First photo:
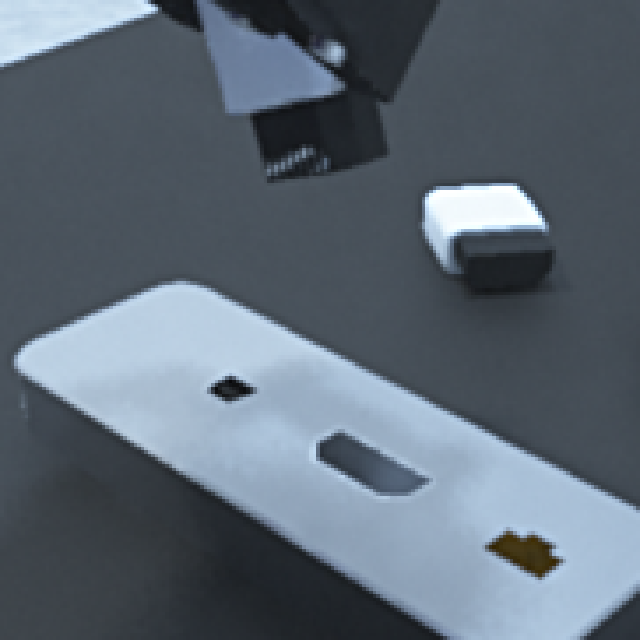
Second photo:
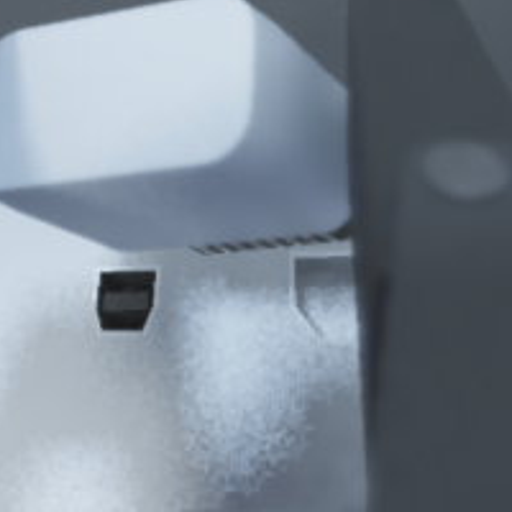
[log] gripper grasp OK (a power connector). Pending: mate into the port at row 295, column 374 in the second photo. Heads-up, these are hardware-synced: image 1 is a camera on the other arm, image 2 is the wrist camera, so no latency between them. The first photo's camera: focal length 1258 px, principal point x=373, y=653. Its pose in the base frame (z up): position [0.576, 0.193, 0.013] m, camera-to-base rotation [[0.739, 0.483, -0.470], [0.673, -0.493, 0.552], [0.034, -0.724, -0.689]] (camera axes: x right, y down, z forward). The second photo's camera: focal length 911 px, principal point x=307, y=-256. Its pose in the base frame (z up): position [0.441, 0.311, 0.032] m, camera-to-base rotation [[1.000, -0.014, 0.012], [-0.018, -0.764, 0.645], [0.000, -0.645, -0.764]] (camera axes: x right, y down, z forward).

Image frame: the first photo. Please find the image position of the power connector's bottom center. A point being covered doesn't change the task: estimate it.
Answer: x=320, y=170
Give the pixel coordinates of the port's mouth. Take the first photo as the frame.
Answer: x=366, y=465
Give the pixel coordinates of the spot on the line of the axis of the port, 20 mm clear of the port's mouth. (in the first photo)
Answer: x=370, y=368
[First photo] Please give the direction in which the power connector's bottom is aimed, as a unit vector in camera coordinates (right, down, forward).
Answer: [0.25, 0.86, 0.45]
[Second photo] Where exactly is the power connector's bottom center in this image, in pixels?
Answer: x=276, y=196
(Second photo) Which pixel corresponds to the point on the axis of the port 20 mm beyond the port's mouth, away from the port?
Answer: x=383, y=266
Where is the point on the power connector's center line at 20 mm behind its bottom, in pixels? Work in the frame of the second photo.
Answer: x=182, y=139
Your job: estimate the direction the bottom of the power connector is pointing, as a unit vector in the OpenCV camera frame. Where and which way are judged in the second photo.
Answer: [0.39, 0.60, 0.70]
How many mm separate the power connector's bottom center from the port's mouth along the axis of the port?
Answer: 50 mm
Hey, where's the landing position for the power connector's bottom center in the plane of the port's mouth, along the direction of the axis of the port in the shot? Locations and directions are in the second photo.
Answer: x=285, y=288
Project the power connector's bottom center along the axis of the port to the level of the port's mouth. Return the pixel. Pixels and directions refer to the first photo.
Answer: x=319, y=435
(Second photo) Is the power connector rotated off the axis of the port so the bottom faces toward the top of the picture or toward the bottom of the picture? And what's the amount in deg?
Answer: 0°
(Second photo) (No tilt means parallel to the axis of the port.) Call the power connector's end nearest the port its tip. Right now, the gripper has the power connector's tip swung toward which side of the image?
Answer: Right
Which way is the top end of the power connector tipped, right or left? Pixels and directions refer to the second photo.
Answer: It's tipped left.
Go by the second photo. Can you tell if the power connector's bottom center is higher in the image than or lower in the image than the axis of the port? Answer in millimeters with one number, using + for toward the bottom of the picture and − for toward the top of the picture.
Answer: -1
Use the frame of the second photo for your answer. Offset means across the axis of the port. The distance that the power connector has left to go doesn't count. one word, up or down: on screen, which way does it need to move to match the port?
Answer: down
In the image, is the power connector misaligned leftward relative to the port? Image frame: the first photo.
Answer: Yes
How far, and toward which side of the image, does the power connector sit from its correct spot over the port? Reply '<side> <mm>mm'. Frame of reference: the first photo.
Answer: left 9mm
